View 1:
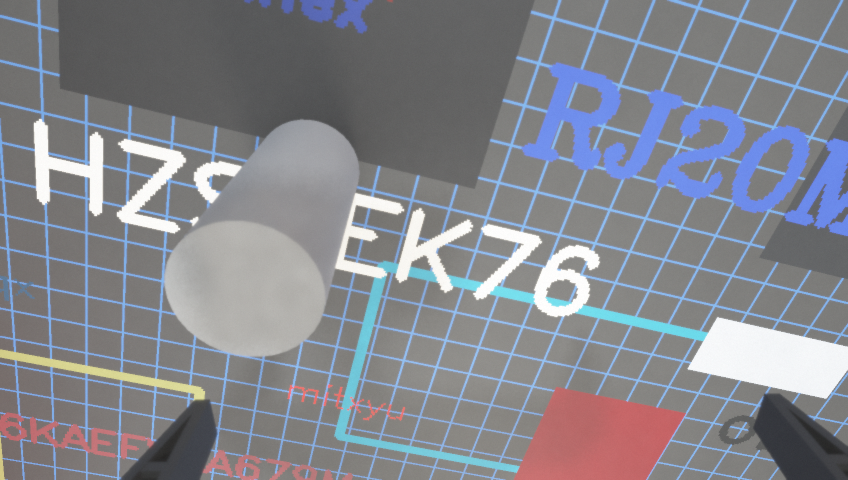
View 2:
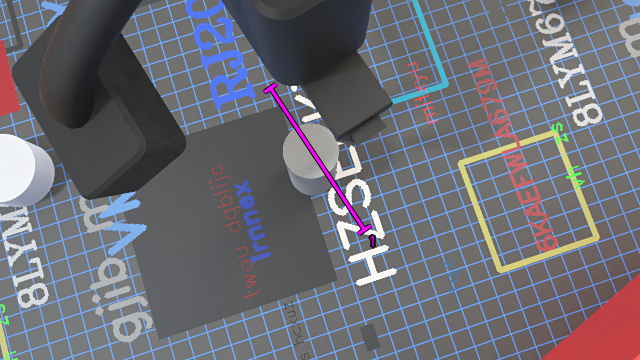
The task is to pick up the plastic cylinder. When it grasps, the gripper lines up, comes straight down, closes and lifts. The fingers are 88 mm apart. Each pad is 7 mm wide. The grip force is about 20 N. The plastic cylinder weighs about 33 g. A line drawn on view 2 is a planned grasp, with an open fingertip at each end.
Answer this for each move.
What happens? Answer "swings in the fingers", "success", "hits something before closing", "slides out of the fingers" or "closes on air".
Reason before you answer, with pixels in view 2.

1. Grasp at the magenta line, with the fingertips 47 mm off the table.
Open fingertips: [270, 88] and [364, 229]
Way in: clear.
The fingers overlap it by 16 mm from their tips.
Width at the pads: 26 mm
Once gripped, the pads press on it head-on.
Weight: about 33 g
Center of mass: [311, 162], 2 mm horizontally from the middle of where it's gripped
The pads can hold that.
Answer: success
